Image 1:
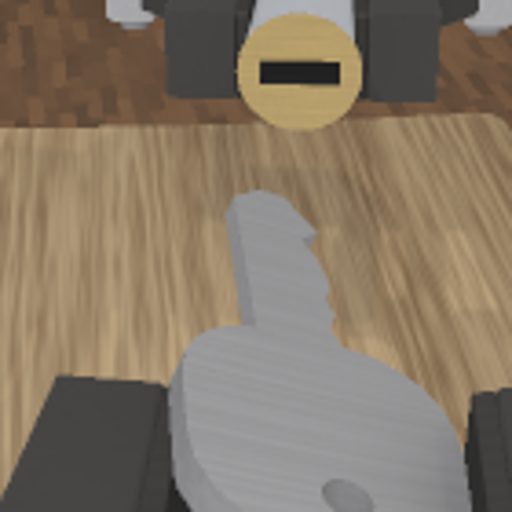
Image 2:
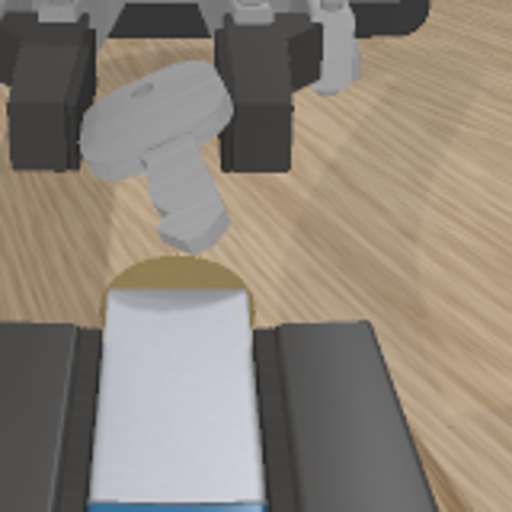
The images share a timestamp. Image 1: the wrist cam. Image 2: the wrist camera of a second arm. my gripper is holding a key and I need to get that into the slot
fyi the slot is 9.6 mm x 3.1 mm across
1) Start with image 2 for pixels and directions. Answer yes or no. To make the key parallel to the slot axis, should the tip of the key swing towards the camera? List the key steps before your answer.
Tip at x=199, y=244
30 mm back along its center line: x=159, y=135
If it were straight, that would be at x=195, y=120
The difference has a component of 13.1 px away from the camera
At about 5.97 px/mm, that's 13.1 / 5.97 = 2.2 mm
Its back end leans asin(2.2 / 30) = 4° that way, so its tip points towards the camera
Final answer: No

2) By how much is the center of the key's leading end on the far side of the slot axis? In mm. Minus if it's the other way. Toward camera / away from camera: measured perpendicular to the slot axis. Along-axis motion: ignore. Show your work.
Image 2: tip at x=199, y=244, slot at x=177, y=315
Image 1: tip at x=267, y=202, slot at x=299, y=72
Let g be the gap along the axis, d the offset away from image 2's camera, and s the offset to the right in image 2
s ≈ 2.5 mm
In image 2 it looks 8.5 mm out along the axis: 0.65 g - 0.76 d + 0.02 s = 8.5
In image 1 it looks 13.7 mm out along the axis: 0.36 g + 0.93 d + 0.06 s = 13.7
Solving: g = 20.7 mm, d = 6.6 mm
Final answer: 6.6

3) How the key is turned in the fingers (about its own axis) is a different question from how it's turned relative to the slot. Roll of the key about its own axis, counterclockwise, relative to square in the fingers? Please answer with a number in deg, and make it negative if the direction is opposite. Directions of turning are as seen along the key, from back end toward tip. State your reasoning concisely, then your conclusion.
Across its tip, its midline runs from x=189, y=248 to x=210, y=239
Square in the fingers, that would run from x=188, y=245 to x=211, y=243
So it's rolled about 24° clockwise
Final answer: -24

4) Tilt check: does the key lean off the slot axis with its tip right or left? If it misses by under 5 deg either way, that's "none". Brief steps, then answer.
Tip at x=199, y=244
30 mm back along its center line: x=159, y=135
If it were straight, that would be at x=195, y=120
The difference has a component of 36.2 px left
At about 6.94 px/mm, that's 36.2 / 6.94 = 5.2 mm
Its back end leans asin(5.2 / 30) = 10° that way, so its tip points right
Final answer: Right

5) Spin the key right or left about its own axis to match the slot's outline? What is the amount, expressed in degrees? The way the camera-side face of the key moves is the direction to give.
23 deg right

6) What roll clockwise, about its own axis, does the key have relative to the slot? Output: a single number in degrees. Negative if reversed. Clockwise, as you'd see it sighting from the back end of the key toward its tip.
23

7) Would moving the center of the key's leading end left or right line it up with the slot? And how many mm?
2.5 mm left

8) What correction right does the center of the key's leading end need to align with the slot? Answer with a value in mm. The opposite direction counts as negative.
-2.5
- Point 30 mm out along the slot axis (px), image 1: x=288, y=186
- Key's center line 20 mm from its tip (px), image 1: x=293, y=320
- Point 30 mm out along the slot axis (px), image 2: x=177, y=155
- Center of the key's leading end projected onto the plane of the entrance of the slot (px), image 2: x=203, y=364
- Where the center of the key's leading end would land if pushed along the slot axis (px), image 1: x=277, y=123

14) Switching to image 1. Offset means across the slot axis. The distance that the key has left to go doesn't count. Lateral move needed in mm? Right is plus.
1.9 mm
